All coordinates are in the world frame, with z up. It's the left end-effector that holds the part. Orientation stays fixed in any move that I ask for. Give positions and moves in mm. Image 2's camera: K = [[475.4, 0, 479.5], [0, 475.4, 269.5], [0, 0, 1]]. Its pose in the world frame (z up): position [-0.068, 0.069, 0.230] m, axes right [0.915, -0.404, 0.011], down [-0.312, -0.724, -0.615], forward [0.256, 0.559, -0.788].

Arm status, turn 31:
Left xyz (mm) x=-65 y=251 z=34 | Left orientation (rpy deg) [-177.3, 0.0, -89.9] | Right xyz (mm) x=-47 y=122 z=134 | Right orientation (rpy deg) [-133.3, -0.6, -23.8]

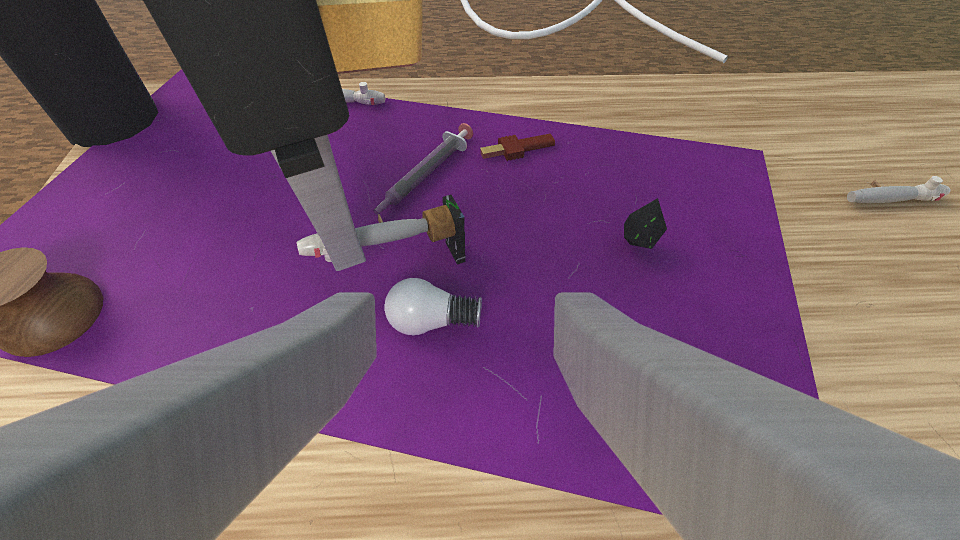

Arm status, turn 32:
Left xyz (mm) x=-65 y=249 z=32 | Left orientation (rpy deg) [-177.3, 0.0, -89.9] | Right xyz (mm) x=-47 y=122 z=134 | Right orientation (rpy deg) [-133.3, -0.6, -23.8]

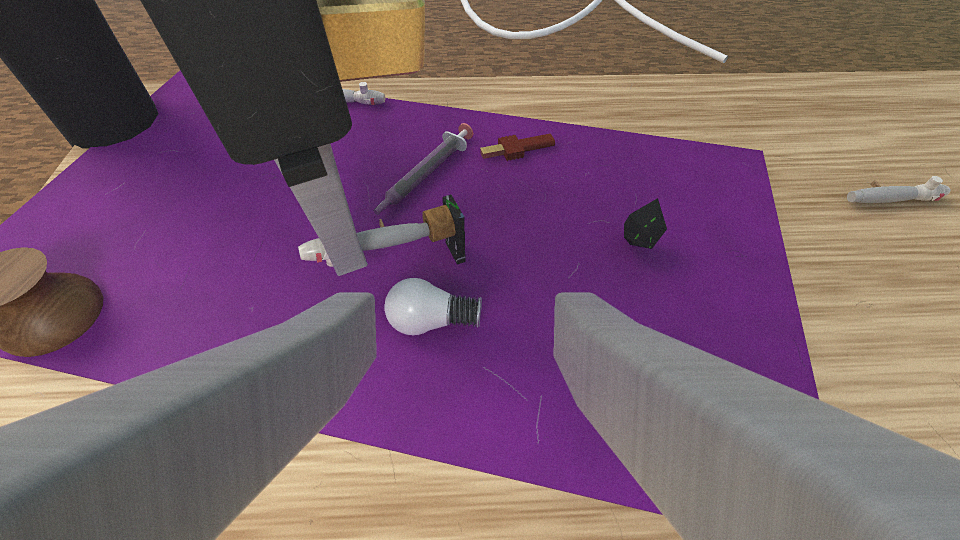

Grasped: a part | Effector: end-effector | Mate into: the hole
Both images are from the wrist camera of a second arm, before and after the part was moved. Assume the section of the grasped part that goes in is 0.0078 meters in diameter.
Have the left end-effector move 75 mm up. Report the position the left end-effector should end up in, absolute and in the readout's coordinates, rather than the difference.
x=-65 y=249 z=107
